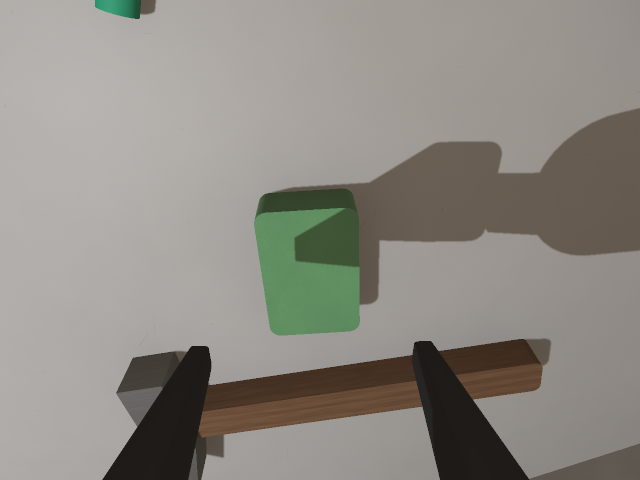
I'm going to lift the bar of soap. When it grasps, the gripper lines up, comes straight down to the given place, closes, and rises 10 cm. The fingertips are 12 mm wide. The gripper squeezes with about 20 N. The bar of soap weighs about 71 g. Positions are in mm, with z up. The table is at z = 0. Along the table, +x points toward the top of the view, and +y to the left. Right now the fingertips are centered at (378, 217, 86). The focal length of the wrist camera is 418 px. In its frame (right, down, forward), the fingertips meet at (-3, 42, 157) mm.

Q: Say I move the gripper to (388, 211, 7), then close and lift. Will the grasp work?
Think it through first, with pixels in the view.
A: Open fingertips: (250, 228) and (395, 226)
Their height above the table: 7 mm
Way in: clear.
The fingers overlap it by 16 mm from their tips.
Width at the pads: 50 mm
Once gripped, the pads press on it head-on.
Weight: about 71 g
Center of mass: (310, 265), 21 mm horizontally from the middle of where it's gripped
The pads can hold that.
Answer: Yes.

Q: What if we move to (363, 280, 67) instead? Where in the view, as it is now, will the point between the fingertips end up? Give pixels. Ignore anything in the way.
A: (165, 349)
